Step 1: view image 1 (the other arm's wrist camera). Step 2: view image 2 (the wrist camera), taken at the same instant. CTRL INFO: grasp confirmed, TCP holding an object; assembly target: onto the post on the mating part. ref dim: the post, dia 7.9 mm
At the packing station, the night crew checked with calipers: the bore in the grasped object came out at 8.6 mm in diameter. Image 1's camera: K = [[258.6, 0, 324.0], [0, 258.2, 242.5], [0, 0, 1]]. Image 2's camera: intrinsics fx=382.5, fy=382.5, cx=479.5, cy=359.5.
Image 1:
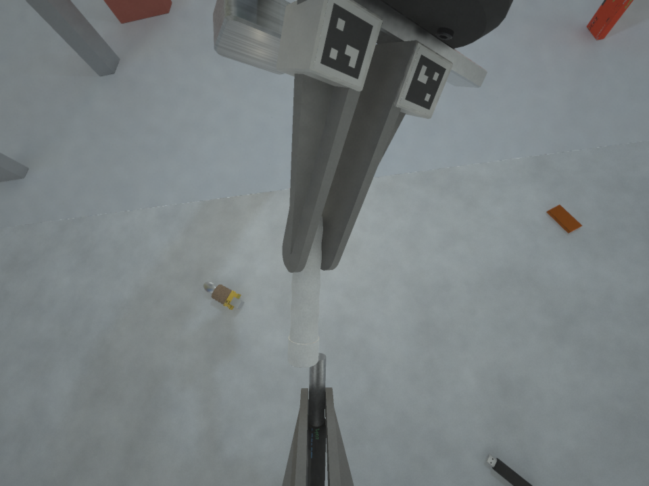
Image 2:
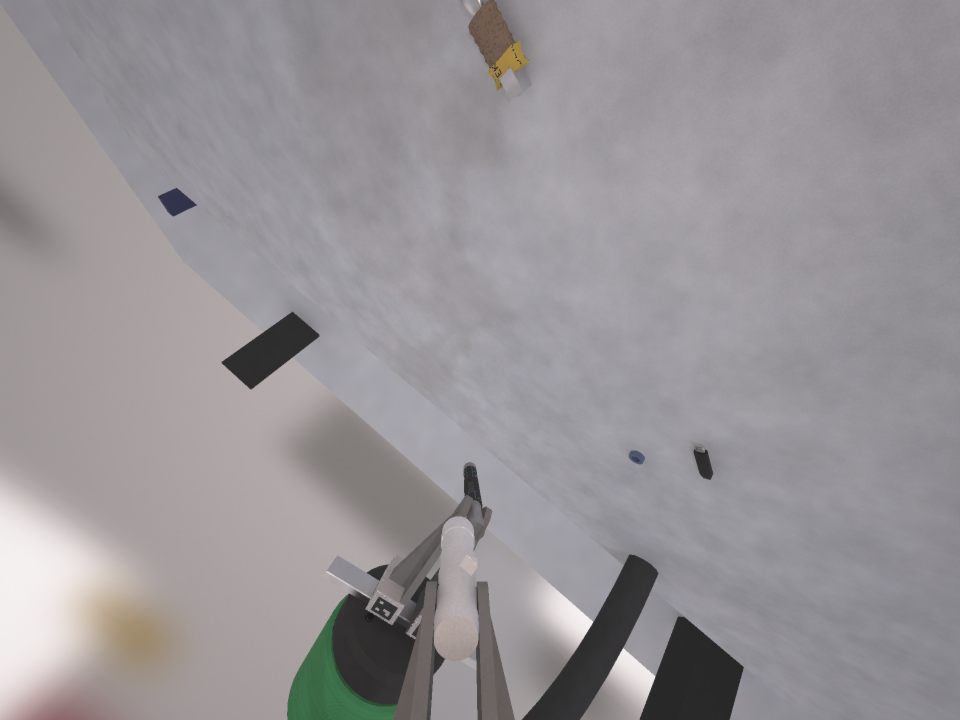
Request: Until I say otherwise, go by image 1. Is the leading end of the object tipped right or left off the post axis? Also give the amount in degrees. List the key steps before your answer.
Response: Leading end at (303, 359)
30 mm back along its center line: (305, 296)
If it were straight, that would be at (304, 295)
The difference has a component of 1.3 px right
At about 2.2 px/mm, that's 1.3 / 2.2 = 0.6 mm
Its tail end leans asin(0.6 / 30) = 1° that way, so its leading end points left
=> left, 1°
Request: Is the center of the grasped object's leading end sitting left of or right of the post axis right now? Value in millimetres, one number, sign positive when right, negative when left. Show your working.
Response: Leading end at (303, 359), post at (317, 356)
Gap along the axis ≈ 0.4 mm
Pushed straight on, it lands at (303, 360)
Its miss has a component of 14.9 px left
Scale that way ≈ 2.13 px/mm
Offset = 14.9 / 2.13 = 7.0 mm
=> -7.0
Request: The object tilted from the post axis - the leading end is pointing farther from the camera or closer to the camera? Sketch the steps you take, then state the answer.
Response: If it were straight, the object would be seen about 64° from end-on
It's seen about 62° from end-on
Its tail end leans 64 - 62 = 2° closer to the camera, so its leading end points farther from the camera
=> farther
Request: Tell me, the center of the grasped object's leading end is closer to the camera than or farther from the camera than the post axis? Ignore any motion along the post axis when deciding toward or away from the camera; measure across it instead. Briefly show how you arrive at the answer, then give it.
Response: Image 1: leading end at (303, 359), post at (317, 356)
Image 2: leading end at (458, 531), post at (476, 531)
Let g be the gap along the axis, d the offset away from image 1's camera, and s the offset to the right in image 1
s ≈ -7.0 mm
In image 1 it looks -1.5 mm out along the axis: 0.9 g + 0.44 d + 0.01 s = -1.5
In image 2 it looks -0.6 mm out along the axis: 0.37 g - 0.75 d + 0.55 s = -0.6
Solving: g = 0.4 mm, d = -4.1 mm
=> closer
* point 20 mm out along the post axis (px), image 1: (318, 315)
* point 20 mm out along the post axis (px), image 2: (478, 551)
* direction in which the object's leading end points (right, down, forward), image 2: [-0.05, 0.01, 1.00]
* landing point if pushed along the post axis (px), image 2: (458, 531)
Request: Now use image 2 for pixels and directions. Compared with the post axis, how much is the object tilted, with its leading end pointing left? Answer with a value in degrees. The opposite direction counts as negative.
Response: 0
